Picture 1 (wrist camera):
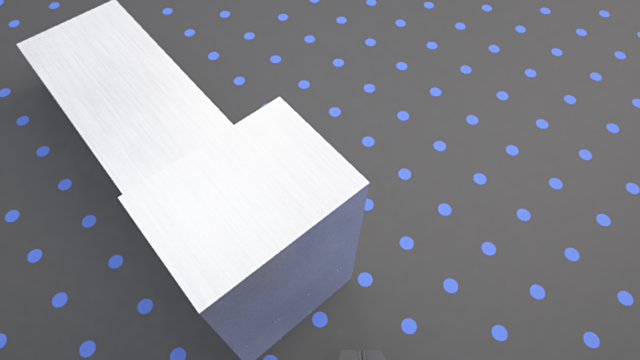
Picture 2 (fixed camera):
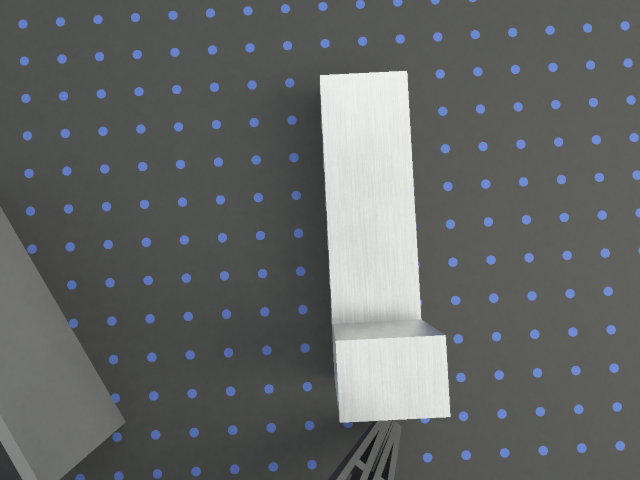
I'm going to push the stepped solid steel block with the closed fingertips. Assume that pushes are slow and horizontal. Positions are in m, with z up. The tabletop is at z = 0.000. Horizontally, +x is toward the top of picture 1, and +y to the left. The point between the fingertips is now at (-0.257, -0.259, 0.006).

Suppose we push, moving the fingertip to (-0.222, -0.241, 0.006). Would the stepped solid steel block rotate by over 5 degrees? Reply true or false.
true
